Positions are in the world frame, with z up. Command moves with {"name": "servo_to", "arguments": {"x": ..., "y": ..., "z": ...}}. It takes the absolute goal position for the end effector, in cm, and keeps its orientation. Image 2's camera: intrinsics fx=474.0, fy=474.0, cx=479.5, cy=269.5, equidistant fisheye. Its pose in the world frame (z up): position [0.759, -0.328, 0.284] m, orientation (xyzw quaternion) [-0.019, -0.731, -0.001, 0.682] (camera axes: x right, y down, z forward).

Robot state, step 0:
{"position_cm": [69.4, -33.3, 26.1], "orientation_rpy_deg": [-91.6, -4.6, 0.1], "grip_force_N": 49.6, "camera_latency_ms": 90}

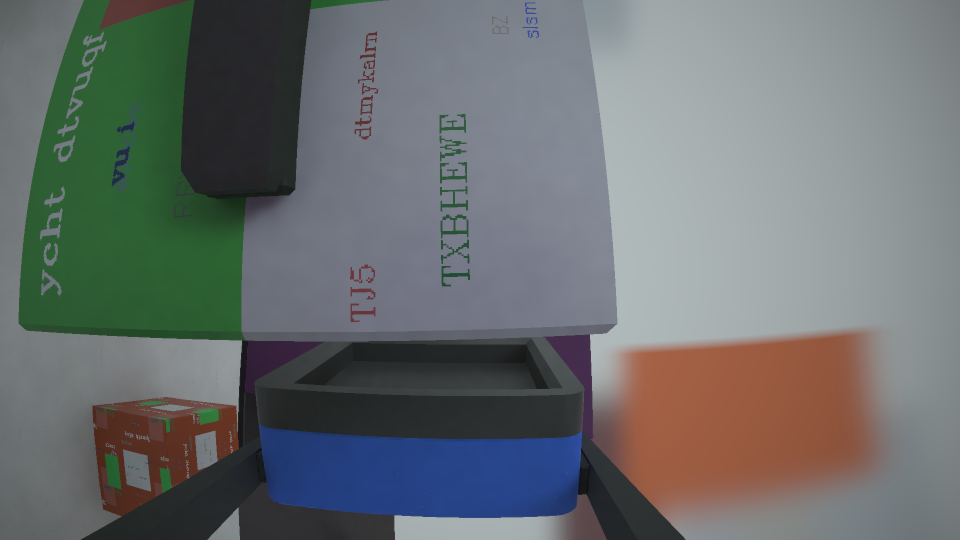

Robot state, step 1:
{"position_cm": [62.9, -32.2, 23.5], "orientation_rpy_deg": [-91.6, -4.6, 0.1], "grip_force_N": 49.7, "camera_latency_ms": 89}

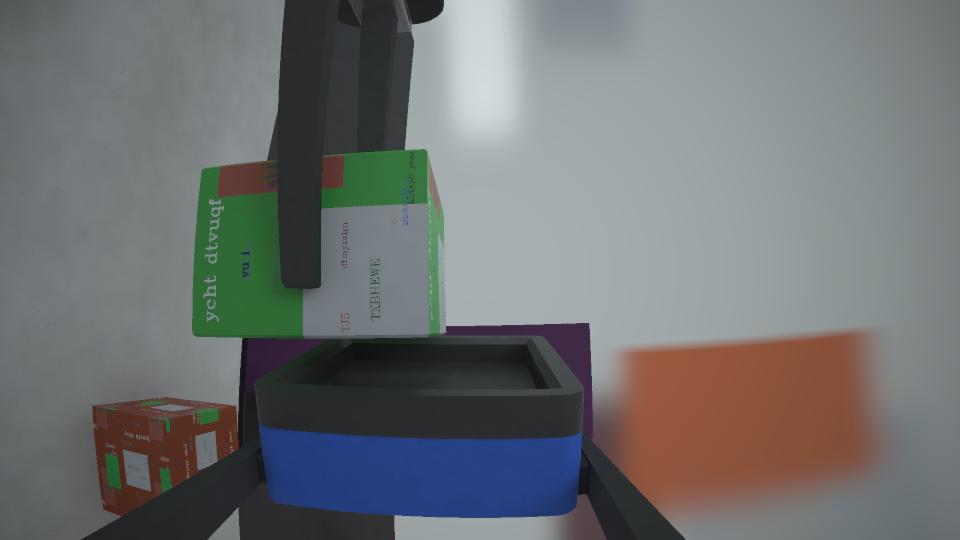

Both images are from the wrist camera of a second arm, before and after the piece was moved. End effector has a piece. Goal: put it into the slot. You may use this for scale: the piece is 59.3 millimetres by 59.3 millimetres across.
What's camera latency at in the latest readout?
89 ms
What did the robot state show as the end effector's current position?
[62.9, -32.2, 23.5]
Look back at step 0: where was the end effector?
[69.4, -33.3, 26.1]
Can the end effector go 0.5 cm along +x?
{"name": "servo_to", "arguments": {"x": 63.4, "y": -32.2, "z": 23.5}}
